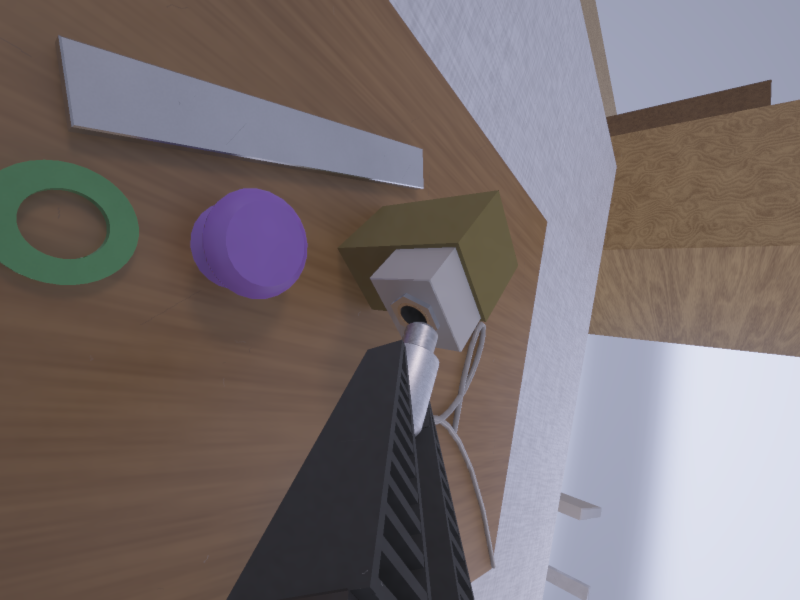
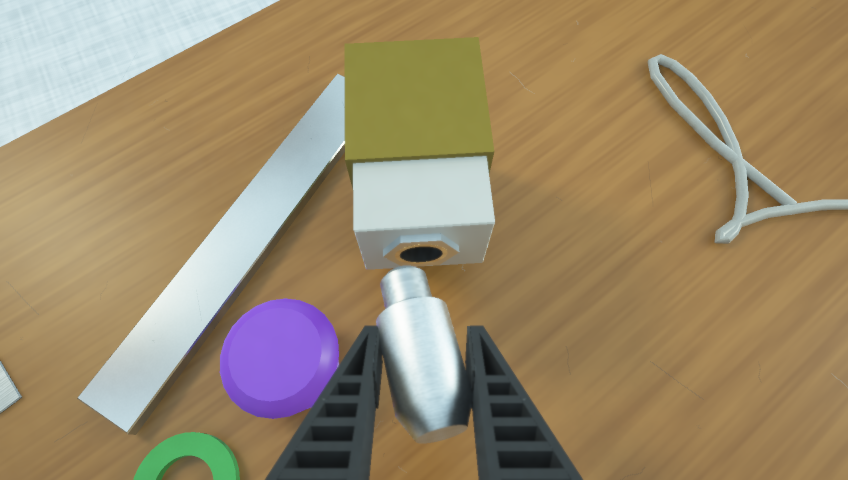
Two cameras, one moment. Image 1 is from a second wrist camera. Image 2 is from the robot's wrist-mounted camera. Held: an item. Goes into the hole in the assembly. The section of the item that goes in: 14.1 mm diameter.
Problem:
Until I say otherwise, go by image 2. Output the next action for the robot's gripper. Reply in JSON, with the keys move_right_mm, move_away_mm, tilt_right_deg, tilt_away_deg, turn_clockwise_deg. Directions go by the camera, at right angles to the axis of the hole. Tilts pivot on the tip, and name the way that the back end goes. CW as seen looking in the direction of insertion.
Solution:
{"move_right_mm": 6.6, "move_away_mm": 15.8, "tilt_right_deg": -10, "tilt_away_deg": 11, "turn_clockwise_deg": 0}
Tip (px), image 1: (422, 328)
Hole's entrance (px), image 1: (413, 317)
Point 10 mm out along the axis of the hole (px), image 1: (402, 331)
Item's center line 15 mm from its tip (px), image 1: (413, 359)
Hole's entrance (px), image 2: (421, 254)
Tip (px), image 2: (401, 274)
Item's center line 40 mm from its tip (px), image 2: (434, 404)
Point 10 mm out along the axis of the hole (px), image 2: (423, 282)
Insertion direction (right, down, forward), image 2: [-0.06, -0.92, 0.39]
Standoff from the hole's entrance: 1.2 cm
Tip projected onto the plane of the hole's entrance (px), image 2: (399, 237)
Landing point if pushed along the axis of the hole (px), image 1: (436, 309)

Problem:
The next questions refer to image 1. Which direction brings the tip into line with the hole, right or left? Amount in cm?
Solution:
Left, 0.6 cm

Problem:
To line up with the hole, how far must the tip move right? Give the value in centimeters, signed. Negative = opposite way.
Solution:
-0.6

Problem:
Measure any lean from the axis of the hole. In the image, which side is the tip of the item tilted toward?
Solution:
Left

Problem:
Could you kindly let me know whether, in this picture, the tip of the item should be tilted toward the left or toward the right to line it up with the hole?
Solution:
The tip should be tilted toward the right.
